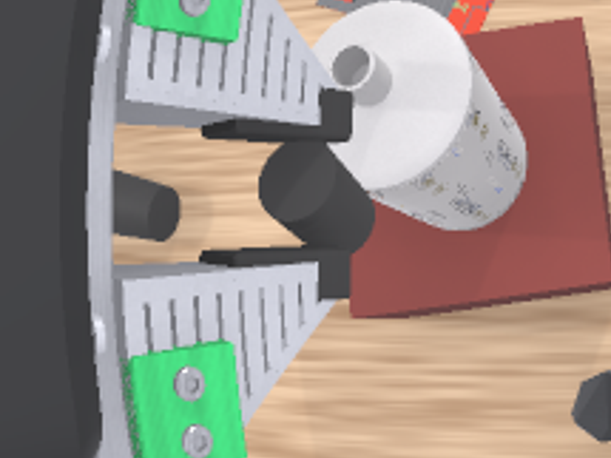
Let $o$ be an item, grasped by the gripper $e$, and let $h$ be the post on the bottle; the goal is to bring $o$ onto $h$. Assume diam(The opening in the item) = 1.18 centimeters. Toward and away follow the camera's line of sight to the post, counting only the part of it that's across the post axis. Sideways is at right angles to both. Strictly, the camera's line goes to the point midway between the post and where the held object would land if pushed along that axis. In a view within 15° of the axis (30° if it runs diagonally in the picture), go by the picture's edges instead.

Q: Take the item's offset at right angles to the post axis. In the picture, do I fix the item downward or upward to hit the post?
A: Fix it upward in the picture.
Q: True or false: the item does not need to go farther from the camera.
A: False
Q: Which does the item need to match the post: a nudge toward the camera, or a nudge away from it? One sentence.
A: It needs a nudge away from the camera.
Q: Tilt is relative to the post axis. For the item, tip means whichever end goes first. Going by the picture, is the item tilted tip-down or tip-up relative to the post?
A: tip-down
